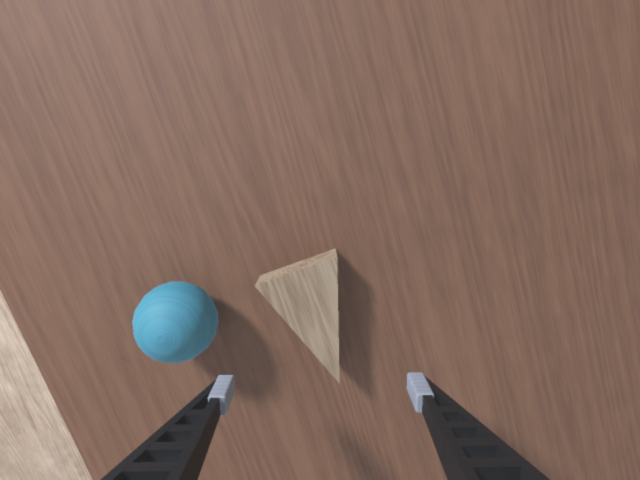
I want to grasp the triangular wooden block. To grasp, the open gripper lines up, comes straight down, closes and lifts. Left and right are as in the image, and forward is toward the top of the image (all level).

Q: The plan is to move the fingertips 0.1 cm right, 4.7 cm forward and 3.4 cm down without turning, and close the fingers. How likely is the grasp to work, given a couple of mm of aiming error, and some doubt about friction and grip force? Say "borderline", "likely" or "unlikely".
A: borderline

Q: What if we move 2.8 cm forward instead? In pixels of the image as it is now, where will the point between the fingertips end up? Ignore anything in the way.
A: (320, 317)
